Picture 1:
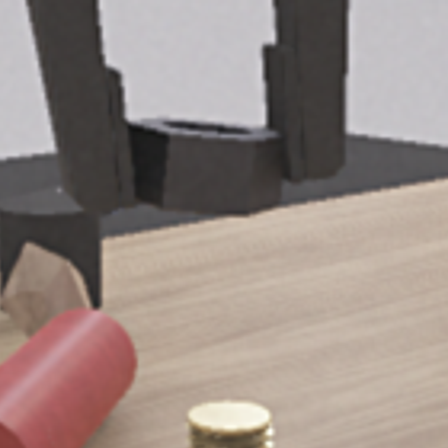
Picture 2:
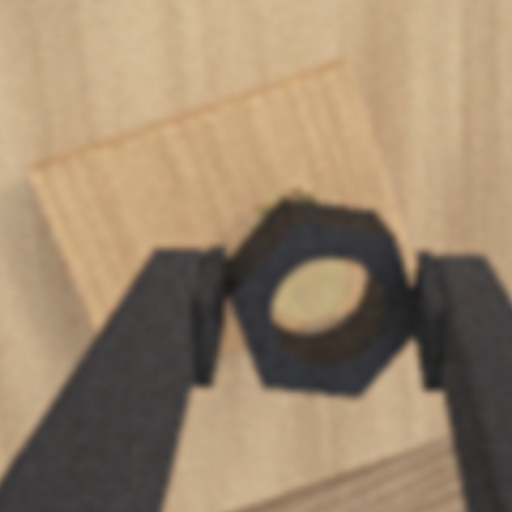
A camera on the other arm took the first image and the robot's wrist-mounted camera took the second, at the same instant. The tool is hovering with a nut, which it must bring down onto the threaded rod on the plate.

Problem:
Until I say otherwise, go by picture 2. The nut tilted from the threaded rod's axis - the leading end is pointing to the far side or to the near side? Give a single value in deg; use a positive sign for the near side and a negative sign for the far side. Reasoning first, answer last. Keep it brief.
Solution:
If it were straight, the nut would be seen about 20° from end-on
It's seen about 22° from end-on
Its back end leans 22 - 20 = 2° to the far side, so its leading end points to the near side
So: 2
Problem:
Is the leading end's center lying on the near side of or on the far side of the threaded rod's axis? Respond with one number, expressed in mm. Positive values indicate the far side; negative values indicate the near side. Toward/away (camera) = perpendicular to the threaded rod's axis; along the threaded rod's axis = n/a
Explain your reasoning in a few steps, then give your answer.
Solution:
Picture 2: leading end at (311, 281), threaded rod at (306, 283)
Picture 1: leading end at (199, 202), threaded rod at (229, 414)
Let g be the gap along the axis, d the offset away from picture 2's camera, and s the offset to the right in picture 2
s ≈ 0.7 mm
In picture 2 it looks 0.0 mm out along the axis: 0.35 g + 0.94 d = 0.0
In picture 1 it looks 28.9 mm out along the axis: 0.95 g - 0.28 d + 0.16 s = 28.9
Solving: g = 27.3 mm, d = -10.2 mm
So: -10.2
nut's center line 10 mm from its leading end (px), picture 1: (206, 129)
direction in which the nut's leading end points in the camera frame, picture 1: [-0.09, 0.96, 0.28]
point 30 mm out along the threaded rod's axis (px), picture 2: (326, 371)
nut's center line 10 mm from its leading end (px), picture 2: (328, 312)
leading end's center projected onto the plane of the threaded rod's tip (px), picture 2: (295, 212)
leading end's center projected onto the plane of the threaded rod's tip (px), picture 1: (198, 393)
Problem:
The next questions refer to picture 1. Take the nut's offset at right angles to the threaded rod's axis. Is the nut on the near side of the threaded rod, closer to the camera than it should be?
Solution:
No
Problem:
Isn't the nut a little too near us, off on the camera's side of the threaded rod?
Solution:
No
